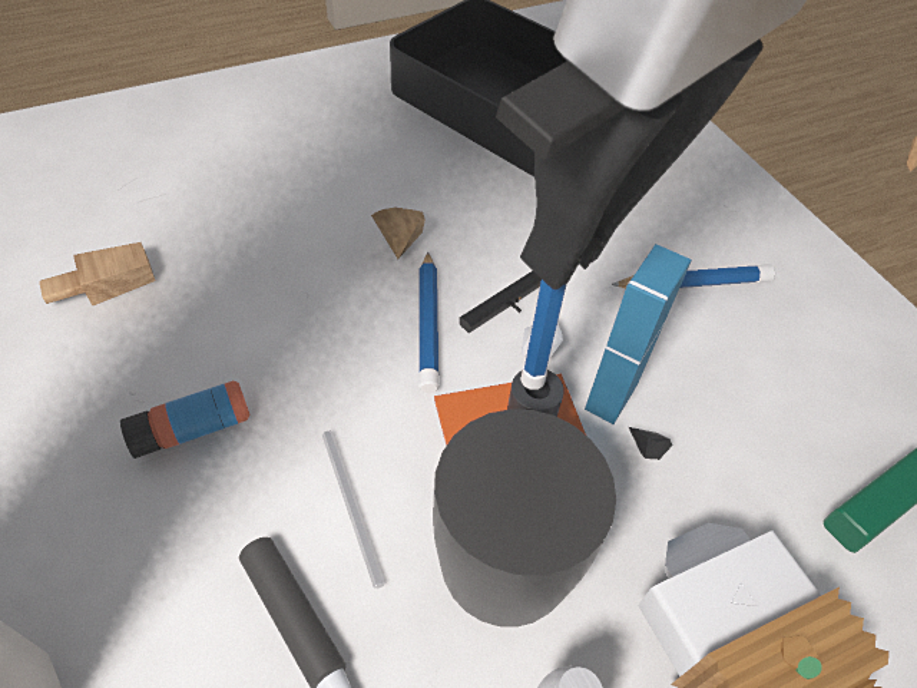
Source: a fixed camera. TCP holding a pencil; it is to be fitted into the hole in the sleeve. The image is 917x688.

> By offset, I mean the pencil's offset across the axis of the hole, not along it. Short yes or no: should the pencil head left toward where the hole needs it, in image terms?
No
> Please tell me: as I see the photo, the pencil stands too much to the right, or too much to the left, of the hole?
Too much to the left
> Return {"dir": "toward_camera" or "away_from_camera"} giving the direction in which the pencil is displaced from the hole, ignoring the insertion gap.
{"dir": "toward_camera"}
